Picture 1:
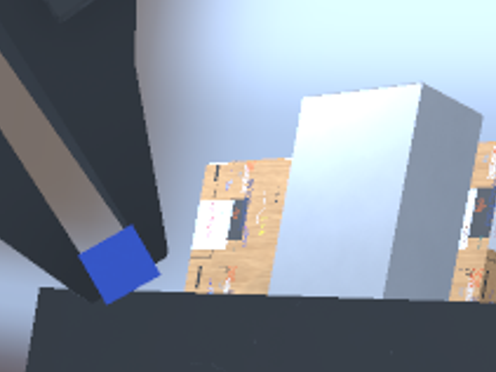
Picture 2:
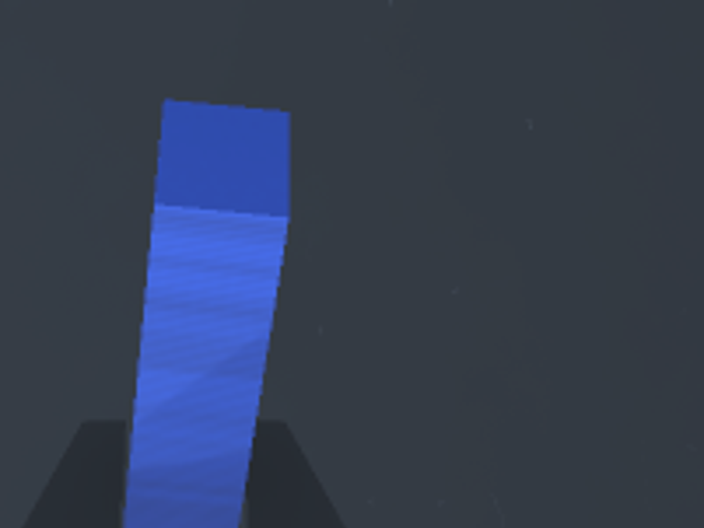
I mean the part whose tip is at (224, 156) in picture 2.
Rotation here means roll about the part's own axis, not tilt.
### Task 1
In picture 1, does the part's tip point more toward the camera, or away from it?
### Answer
Toward
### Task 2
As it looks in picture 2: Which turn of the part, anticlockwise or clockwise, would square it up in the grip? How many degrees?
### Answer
Anticlockwise, 4°
